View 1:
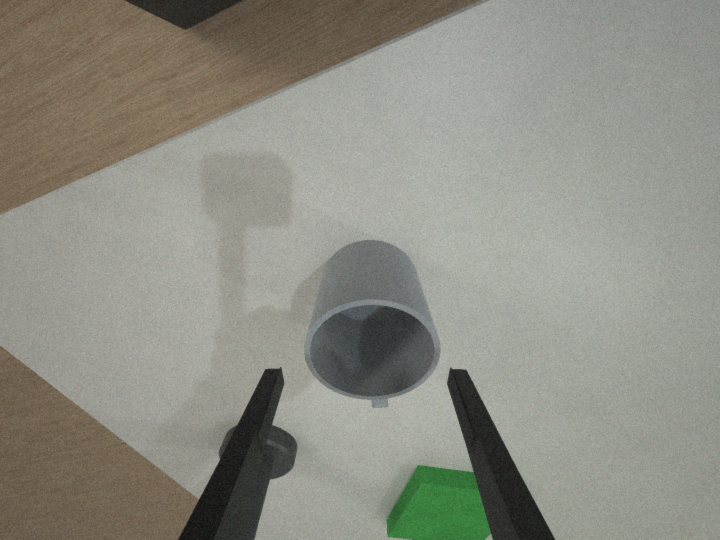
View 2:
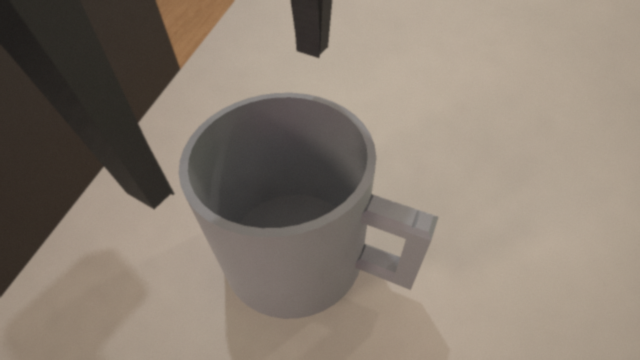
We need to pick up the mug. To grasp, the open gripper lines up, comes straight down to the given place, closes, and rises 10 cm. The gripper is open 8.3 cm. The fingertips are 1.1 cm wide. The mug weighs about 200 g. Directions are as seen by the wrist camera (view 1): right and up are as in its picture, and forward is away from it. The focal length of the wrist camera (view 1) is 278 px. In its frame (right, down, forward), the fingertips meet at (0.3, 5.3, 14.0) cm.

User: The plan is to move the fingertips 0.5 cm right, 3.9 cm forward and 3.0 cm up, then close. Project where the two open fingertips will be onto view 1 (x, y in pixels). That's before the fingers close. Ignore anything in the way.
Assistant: (307, 305) and (436, 305)

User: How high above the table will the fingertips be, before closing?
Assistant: 5.2 cm

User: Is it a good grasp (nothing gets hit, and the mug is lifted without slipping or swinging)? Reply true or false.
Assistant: true

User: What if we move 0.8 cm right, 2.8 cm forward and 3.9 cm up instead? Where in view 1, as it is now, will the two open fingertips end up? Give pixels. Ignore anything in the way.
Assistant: (308, 292) and (446, 292)

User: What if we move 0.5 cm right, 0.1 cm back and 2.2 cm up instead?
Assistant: (292, 332) and (459, 332)

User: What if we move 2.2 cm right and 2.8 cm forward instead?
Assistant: (331, 357) and (469, 358)

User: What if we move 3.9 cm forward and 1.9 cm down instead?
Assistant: (299, 381) and (428, 381)
